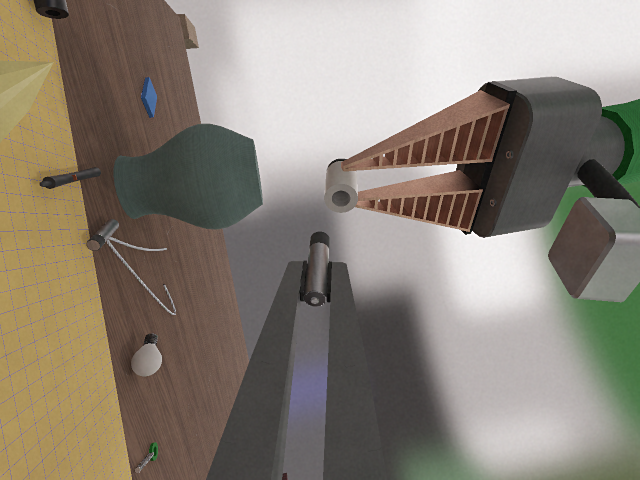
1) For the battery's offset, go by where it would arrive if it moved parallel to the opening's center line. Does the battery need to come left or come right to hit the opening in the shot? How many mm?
Right, 11 mm

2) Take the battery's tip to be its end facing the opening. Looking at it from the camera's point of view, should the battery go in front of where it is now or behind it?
front
